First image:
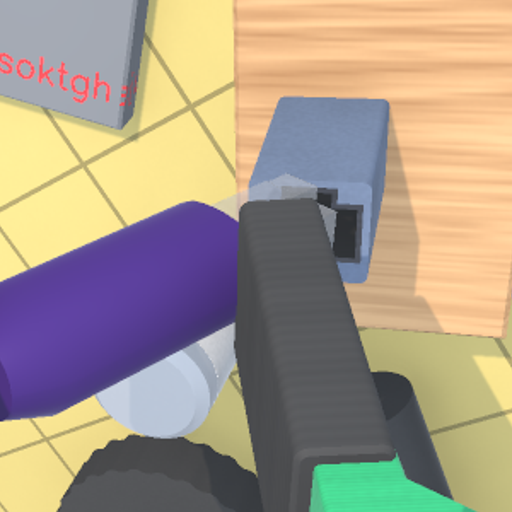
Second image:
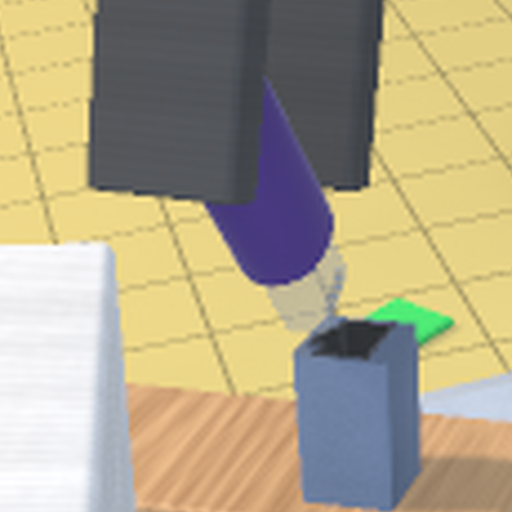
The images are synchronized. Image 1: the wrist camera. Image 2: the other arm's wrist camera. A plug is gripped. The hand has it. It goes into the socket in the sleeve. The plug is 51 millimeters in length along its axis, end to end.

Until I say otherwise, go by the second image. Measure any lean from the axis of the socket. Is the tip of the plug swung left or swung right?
It's swung right.
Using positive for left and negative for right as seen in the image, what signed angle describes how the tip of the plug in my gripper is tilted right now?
-15.5°
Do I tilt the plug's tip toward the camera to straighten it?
Yes.
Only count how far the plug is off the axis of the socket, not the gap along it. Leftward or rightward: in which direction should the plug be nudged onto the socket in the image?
Rightward
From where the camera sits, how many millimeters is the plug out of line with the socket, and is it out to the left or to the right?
5 mm, to the left
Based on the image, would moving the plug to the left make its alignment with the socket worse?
Yes
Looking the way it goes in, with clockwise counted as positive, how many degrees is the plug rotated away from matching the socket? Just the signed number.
+2.7
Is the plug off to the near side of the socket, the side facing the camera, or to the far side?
far
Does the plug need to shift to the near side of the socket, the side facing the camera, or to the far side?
near
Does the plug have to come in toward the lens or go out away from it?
in
